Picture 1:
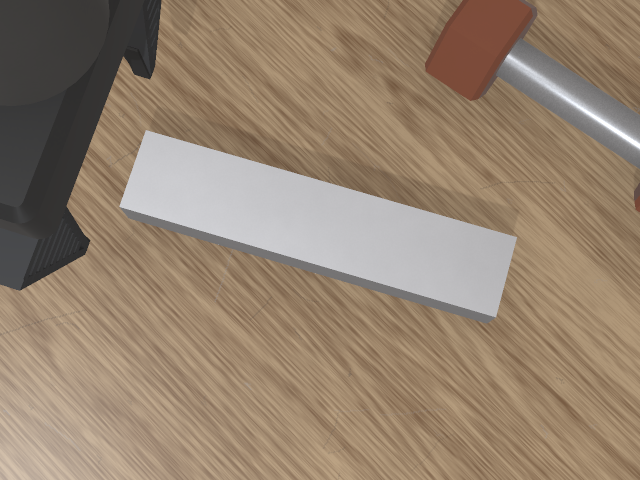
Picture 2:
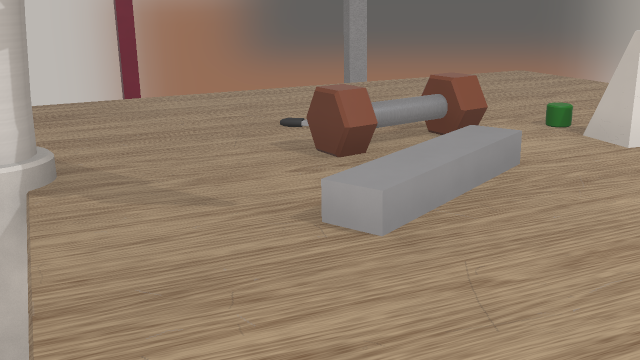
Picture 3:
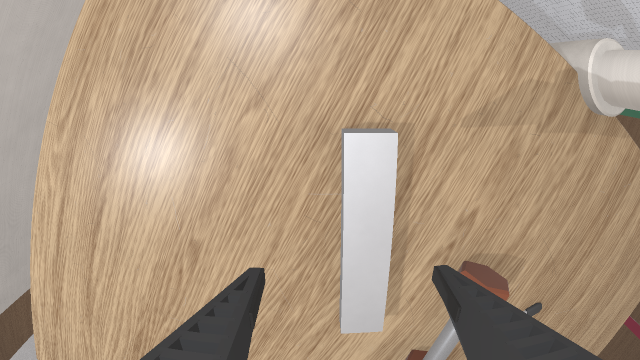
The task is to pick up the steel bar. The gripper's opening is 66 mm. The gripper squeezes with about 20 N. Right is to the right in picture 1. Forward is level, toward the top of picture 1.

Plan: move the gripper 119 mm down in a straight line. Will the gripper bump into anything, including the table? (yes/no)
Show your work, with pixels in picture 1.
Path of the gripper's tip: (112, 156) to (160, 224)
Height above the table: 185 mm to 66 mm
Nothing is in the way.
Answer: no
